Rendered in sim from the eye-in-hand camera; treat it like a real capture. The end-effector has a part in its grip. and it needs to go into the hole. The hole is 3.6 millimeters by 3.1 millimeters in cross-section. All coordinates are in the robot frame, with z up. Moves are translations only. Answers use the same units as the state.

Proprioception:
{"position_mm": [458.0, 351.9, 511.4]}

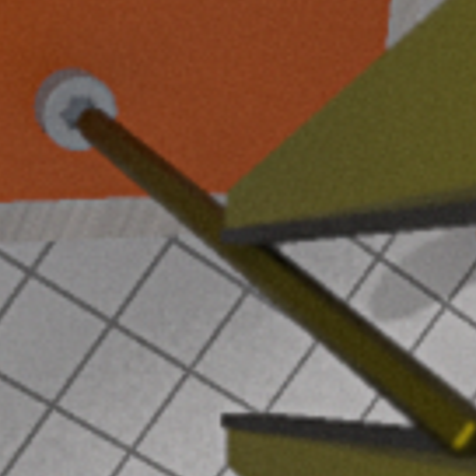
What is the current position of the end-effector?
[458.0, 351.9, 511.4]
